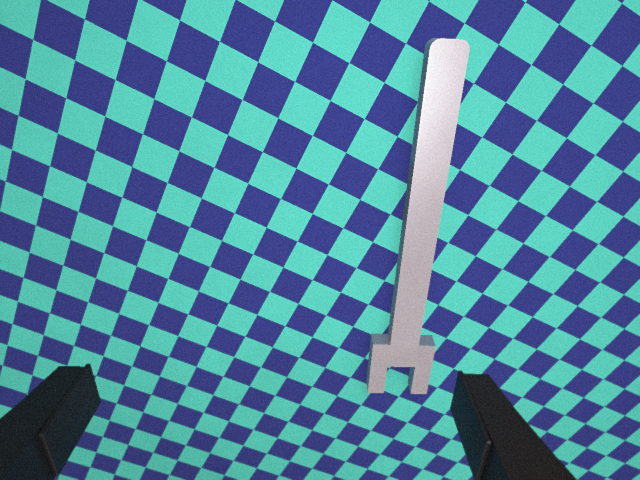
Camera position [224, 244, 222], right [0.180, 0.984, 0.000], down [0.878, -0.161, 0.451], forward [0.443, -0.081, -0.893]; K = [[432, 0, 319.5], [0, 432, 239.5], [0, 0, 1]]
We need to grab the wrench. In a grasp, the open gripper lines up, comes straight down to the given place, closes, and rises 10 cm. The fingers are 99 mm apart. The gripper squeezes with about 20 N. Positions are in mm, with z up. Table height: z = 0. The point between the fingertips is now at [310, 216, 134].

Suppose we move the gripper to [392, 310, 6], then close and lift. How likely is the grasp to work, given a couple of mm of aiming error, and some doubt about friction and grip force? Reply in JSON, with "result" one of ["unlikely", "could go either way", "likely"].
{"result": "could go either way"}

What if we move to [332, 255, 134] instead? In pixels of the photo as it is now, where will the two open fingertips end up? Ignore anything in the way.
[253, 419] and [591, 425]

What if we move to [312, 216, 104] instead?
[139, 323] and [430, 329]

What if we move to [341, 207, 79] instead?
[164, 342] and [398, 347]

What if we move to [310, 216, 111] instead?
[129, 329] and [434, 336]
